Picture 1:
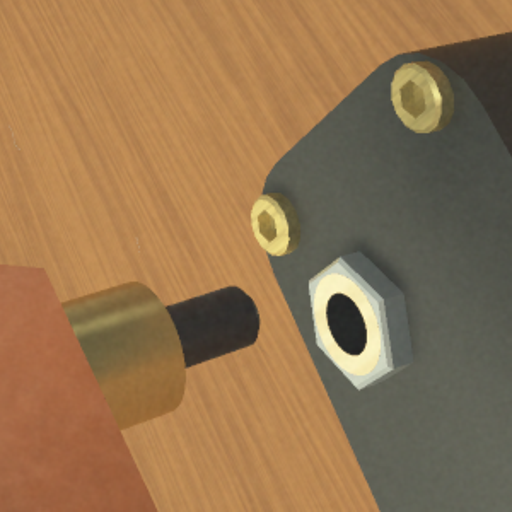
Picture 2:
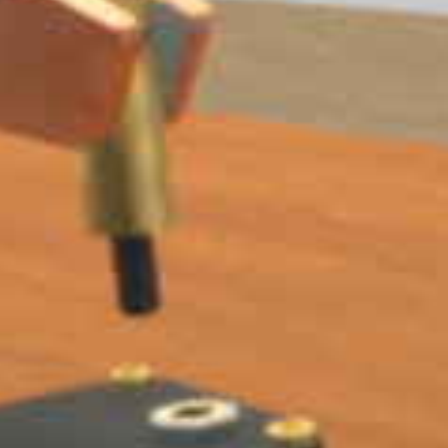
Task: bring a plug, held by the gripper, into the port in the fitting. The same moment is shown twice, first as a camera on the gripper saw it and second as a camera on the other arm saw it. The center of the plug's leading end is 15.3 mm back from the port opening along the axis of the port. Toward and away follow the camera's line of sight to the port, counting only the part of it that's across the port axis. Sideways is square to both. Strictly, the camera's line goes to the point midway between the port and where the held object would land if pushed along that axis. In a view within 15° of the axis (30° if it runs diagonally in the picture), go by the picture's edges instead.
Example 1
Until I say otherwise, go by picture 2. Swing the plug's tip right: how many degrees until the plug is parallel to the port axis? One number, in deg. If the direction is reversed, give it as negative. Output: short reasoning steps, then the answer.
Tip at (140, 313)
20 mm back along its center line: (121, 158)
If it were straight, that would be at (123, 159)
The difference has a component of 1.9 px left
At about 7.99 px/mm, that's 1.9 / 7.99 = 0.2 mm
Its back end leans asin(0.2 / 20) = 1° that way, so its tip points right
Answer: -1

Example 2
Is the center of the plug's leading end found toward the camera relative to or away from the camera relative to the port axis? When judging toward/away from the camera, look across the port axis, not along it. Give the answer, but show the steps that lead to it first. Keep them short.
Picture 2: tip at (140, 313), port at (193, 412)
Picture 1: tip at (247, 313), port at (346, 324)
Let g be the gap along the axis, d the offset away from picture 2's camera, and s the offset to the right in picture 2
s ≈ -5.5 mm
In picture 2 it looks 13.4 mm out along the axis: 0.97 g + 0.26 d = 13.4
In picture 1 it looks -3.5 mm across the axis (down is positive): 0.95 d - 0.3 s = -3.5
Solving: g = 15.3 mm, d = -5.4 mm
Answer: toward

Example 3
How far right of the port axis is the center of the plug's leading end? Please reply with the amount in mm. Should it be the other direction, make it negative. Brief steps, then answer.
Tip at (140, 313), port at (193, 412)
Gap along the axis ≈ 15.3 mm
Pushed straight in, it lands at (152, 427)
Its miss has a component of 41.5 px left
Scale that way ≈ 7.57 px/mm
Offset = 41.5 / 7.57 = 5.5 mm
Answer: -5.5

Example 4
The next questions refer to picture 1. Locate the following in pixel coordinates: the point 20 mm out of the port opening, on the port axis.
(182, 376)

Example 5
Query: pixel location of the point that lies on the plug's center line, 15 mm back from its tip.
(110, 359)

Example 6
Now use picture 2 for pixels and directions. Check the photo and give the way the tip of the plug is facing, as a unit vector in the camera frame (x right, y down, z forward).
[0.10, 0.96, 0.26]

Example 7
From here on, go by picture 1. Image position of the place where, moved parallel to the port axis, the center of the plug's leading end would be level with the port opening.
(373, 275)

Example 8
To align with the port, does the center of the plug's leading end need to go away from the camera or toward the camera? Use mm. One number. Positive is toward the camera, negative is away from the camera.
-6.8

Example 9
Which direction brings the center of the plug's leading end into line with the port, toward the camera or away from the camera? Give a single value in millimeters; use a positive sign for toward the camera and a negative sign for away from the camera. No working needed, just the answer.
-6.8
